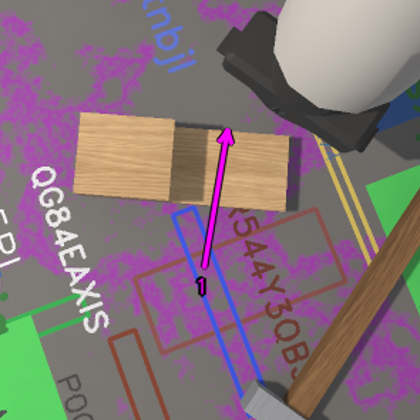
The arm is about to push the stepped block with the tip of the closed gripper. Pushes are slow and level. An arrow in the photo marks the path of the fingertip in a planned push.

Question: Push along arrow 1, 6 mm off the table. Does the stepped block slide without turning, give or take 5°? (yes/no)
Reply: no

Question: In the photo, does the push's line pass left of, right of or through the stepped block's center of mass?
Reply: Right of it

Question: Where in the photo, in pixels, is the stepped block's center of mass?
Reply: (157, 162)

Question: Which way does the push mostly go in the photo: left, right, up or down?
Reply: up
